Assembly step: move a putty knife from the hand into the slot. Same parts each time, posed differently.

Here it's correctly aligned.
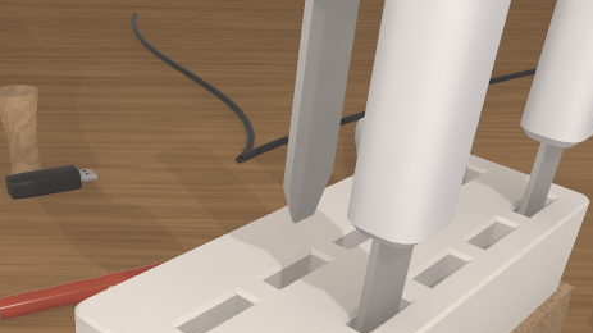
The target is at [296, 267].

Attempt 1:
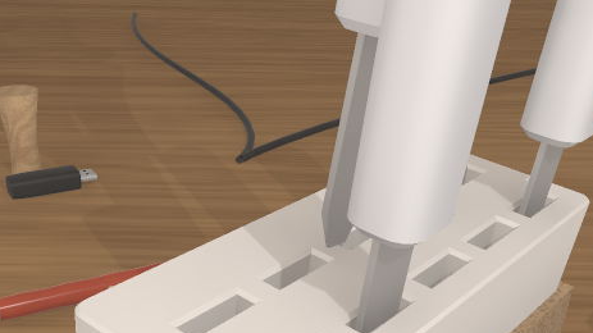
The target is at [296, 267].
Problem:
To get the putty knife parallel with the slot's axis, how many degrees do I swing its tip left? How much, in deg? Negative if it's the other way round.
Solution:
-3
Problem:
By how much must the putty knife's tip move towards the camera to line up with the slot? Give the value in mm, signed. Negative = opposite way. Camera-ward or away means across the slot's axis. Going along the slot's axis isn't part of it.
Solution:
+11
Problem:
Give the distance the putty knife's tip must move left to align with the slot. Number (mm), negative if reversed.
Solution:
+7

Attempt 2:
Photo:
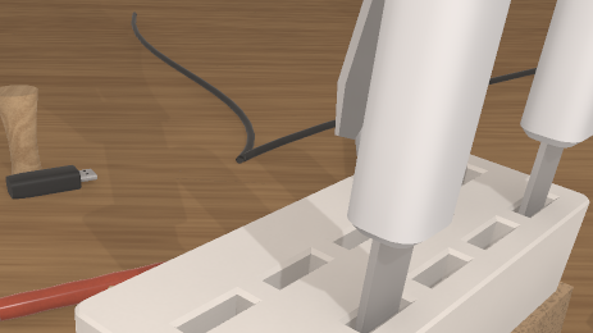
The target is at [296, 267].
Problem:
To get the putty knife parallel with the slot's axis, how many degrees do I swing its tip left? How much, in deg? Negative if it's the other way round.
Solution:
-9
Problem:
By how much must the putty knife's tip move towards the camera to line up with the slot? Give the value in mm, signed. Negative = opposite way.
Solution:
-3
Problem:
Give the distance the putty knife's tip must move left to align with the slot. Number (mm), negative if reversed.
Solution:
+5
